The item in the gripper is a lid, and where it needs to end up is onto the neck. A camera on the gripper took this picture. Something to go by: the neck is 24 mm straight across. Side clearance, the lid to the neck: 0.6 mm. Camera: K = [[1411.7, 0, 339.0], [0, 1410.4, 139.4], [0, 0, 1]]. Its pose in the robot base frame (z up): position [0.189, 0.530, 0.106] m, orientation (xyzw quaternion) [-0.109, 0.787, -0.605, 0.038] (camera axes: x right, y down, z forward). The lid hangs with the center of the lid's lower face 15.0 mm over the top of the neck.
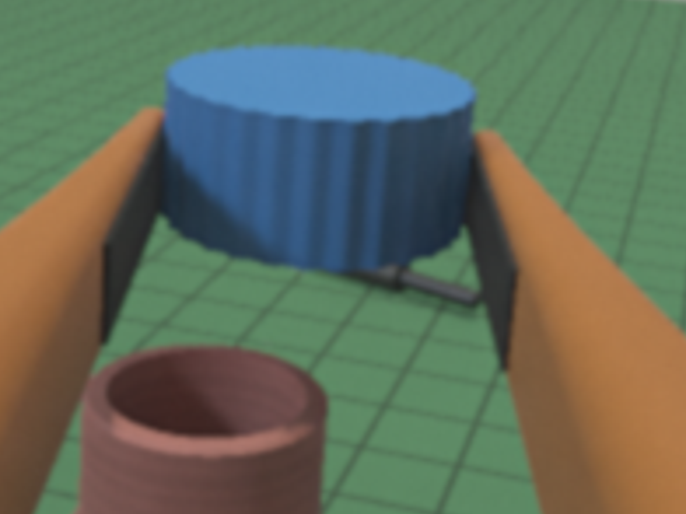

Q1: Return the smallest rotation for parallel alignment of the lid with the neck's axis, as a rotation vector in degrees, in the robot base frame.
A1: [0, 0, 0]
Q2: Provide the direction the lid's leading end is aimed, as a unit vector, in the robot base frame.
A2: [0.00, -0.01, -1.00]
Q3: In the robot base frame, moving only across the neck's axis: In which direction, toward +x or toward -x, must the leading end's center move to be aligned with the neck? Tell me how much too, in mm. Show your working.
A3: Move to the right ≈ -9.5 mm, along [-0.97, -0.25, 0.00]
Move further from the camera ≈ -10.9 mm, along [0.25, -0.97, 0.00]
x: -9.5 × -0.97 + -10.9 × 0.25 = 6.5 mm
So: 6.5 mm +x
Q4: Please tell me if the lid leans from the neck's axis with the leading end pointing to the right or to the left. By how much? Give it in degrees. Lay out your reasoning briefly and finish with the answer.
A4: Leading end at (312, 216)
10 mm back along its center line: (318, 122)
If it were straight, that would be at (319, 122)
The difference has a component of 0.4 px to the left
At about 9.93 px/mm, that's 0.4 / 9.93 = 0.0 mm
Its upper end leans asin(0.0 / 10) = 0° that way
So: 0°
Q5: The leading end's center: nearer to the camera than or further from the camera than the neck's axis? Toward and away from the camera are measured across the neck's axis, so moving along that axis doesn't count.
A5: Further
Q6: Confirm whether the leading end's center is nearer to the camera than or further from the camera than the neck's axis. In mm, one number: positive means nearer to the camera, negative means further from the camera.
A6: -10.9
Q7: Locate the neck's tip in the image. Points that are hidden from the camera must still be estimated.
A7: (206, 391)
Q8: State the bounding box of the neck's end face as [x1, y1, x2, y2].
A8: [87, 343, 323, 448]
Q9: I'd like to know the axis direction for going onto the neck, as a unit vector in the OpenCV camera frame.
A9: [-0.07, 0.96, 0.26]
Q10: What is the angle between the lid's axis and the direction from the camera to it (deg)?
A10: 71
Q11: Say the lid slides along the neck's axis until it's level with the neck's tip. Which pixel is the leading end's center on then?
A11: (303, 351)
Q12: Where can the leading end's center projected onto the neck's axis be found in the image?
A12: (214, 247)
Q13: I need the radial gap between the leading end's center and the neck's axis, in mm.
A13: 14.4
